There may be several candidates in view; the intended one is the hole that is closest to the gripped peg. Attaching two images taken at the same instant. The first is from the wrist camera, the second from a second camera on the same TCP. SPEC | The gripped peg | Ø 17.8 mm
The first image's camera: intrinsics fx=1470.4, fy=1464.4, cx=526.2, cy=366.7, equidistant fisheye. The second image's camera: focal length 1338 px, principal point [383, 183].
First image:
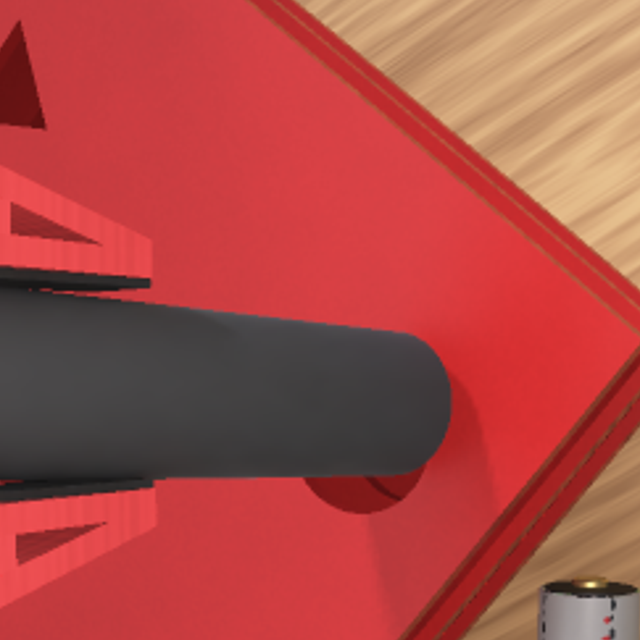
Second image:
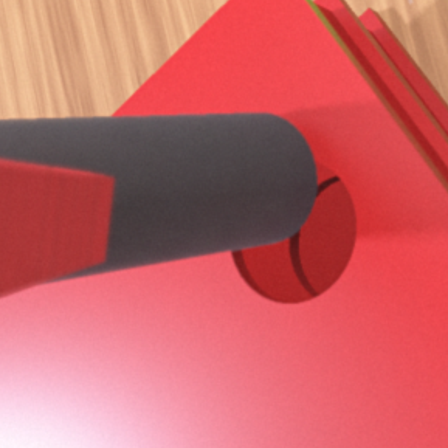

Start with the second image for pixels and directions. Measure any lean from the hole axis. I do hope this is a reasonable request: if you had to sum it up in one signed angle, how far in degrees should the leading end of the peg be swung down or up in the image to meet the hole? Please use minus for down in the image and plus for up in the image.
-11°
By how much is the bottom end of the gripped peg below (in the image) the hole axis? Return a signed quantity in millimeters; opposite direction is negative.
-6
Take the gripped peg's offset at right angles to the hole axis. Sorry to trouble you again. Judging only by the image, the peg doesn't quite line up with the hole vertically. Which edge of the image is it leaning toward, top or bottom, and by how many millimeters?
Top, 6 mm
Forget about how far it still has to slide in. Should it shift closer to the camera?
Yes
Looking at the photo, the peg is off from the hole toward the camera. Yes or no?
No
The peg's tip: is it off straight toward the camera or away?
Toward, by 2°.
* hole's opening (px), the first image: [359, 436]
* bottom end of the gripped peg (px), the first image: [392, 403]
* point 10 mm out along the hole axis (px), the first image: [322, 439]
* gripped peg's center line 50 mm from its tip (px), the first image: [86, 388]
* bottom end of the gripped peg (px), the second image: [262, 178]
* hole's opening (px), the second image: [291, 230]
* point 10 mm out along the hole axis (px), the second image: [252, 223]
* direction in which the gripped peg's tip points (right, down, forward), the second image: [0.50, -0.06, 0.86]
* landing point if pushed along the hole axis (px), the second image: [273, 181]
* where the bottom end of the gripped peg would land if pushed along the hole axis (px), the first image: [402, 403]
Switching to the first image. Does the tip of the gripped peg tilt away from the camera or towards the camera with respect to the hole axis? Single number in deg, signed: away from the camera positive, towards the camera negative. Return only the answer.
-11
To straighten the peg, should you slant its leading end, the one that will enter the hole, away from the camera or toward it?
away
